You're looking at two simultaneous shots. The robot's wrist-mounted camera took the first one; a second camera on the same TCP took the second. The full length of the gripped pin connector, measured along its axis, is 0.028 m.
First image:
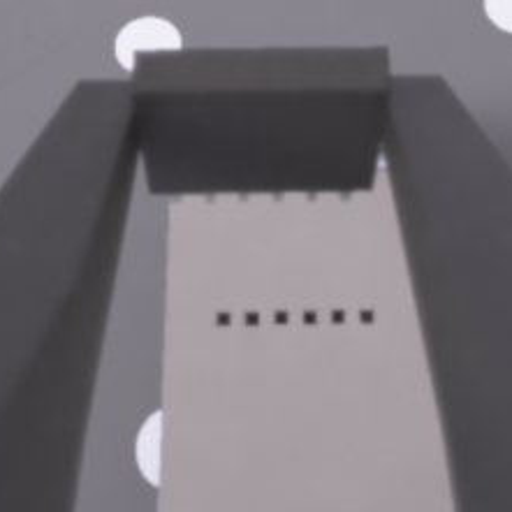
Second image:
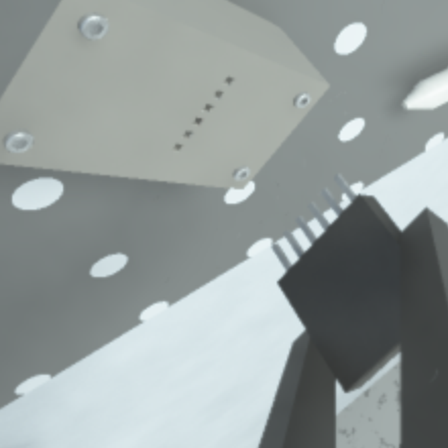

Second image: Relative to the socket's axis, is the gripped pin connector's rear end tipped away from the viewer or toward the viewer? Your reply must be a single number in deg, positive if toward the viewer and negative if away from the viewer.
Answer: 1
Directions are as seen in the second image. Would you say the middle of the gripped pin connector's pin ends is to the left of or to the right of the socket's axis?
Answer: Right
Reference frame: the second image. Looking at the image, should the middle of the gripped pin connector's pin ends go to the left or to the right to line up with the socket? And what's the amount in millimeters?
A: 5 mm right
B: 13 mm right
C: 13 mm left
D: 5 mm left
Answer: D
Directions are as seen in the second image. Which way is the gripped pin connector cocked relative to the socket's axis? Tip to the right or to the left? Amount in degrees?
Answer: Right, 1°
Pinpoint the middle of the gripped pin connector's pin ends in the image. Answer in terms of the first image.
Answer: (261, 197)
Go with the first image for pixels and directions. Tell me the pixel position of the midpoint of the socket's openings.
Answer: (296, 317)
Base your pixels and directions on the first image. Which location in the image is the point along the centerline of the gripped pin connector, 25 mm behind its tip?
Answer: (261, 86)
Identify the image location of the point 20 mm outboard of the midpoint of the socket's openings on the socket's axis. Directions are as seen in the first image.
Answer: (299, 256)
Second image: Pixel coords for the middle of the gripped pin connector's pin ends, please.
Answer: (304, 211)
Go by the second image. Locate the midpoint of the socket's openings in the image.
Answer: (202, 115)
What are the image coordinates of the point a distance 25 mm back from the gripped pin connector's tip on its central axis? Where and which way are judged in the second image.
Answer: (388, 331)
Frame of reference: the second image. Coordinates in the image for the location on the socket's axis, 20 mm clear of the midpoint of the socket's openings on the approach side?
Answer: (253, 189)
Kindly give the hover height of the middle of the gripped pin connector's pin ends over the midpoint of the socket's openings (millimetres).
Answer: 29 mm
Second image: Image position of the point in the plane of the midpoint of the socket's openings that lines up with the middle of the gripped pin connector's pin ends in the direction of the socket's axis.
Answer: (226, 102)
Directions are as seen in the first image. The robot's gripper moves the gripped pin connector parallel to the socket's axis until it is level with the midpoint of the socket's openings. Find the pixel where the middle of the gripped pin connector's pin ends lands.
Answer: (262, 293)
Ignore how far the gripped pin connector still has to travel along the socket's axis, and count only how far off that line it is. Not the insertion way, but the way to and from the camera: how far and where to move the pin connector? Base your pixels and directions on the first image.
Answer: 3 mm closer to the camera
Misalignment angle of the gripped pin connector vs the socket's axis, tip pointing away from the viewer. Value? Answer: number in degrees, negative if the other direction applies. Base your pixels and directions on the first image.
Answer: 1
